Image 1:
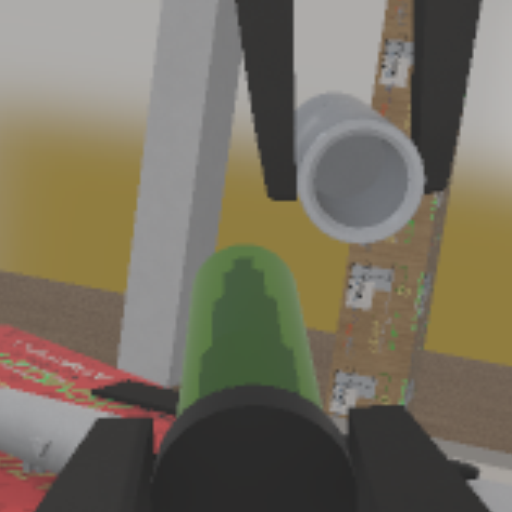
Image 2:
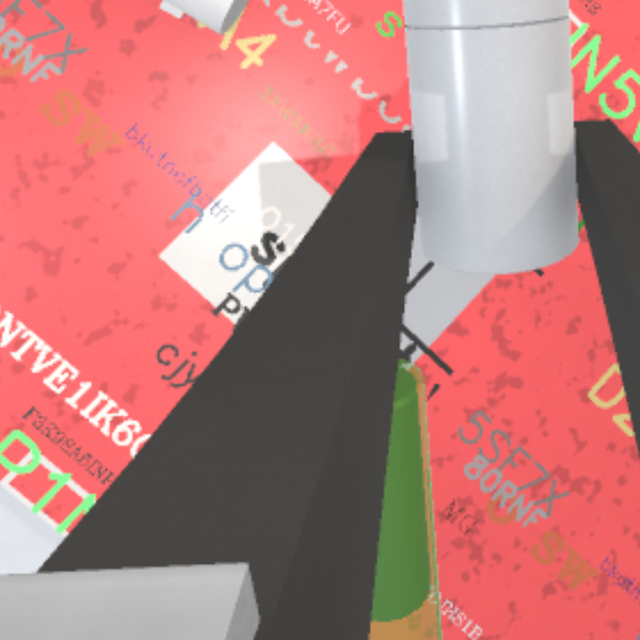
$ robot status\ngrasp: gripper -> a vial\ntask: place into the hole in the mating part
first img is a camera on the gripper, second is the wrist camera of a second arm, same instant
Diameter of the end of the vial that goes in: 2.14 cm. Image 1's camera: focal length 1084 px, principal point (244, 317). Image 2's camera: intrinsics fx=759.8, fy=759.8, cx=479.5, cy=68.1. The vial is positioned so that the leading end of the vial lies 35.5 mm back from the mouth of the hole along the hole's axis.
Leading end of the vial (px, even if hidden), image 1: (244, 293)
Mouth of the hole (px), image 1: (361, 182)
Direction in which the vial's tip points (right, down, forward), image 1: [-0.01, -0.30, 0.95]
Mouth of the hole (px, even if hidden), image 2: (499, 242)
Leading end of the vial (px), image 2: (374, 380)
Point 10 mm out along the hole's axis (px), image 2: (502, 293)
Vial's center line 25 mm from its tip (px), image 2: (382, 485)
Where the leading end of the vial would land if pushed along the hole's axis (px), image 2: (360, 222)
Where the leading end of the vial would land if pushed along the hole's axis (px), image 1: (241, 253)
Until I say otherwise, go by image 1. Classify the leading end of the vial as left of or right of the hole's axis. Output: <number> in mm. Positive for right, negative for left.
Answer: -27.9
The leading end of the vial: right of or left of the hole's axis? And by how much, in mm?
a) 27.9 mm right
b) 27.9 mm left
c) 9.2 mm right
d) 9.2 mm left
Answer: b
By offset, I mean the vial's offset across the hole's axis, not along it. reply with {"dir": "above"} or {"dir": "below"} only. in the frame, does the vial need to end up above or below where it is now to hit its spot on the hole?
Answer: {"dir": "above"}
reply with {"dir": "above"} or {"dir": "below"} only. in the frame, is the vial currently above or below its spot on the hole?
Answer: {"dir": "below"}
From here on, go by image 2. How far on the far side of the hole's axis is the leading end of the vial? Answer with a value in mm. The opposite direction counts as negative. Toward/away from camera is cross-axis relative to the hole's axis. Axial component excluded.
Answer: 18.3
